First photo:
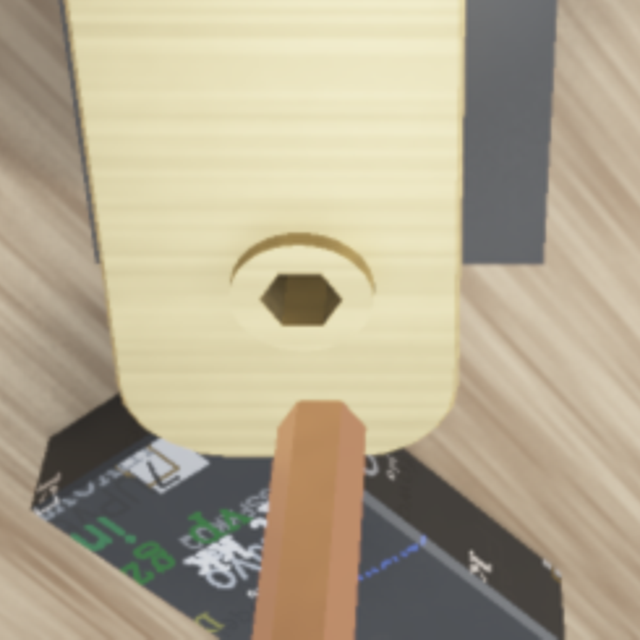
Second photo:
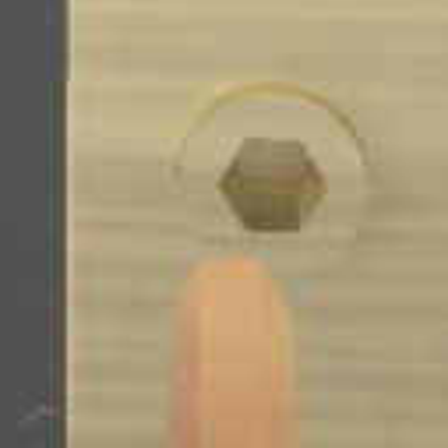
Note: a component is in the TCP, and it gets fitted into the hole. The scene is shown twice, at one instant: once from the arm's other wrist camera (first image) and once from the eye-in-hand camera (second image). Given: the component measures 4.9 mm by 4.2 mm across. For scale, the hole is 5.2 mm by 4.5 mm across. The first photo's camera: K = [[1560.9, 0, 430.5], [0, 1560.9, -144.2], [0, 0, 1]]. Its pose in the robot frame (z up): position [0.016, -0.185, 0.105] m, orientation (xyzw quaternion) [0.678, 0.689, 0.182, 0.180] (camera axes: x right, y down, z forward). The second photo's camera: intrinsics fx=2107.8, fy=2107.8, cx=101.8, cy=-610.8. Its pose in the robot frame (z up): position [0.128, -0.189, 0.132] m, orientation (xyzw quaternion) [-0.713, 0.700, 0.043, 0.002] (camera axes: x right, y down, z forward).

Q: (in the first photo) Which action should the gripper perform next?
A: Shift the component 0.2 cm to the left and 0.1 cm further from the camera. Then push it straight in.

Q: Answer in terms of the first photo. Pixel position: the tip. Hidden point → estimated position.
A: (322, 422)

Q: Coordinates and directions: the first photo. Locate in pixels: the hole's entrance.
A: (301, 299)

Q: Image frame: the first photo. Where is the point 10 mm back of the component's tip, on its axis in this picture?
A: (307, 588)

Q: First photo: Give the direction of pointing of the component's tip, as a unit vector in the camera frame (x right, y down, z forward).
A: [0.01, -0.51, 0.86]

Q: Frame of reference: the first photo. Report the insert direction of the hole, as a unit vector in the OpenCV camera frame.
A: [0.00, -0.49, 0.87]

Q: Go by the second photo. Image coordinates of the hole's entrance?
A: (273, 185)

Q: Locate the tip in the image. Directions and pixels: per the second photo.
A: (230, 306)

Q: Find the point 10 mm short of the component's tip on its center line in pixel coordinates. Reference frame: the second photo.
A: (233, 435)

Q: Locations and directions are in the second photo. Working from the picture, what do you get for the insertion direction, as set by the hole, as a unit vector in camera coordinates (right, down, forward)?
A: [0.06, -0.06, 1.00]

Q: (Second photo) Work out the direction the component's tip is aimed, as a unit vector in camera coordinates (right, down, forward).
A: [0.05, -0.04, 1.00]

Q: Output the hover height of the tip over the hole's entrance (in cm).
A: 1.0

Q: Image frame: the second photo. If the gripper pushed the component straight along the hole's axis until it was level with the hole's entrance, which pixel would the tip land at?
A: (231, 201)

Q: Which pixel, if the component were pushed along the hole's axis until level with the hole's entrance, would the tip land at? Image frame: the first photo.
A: (332, 289)
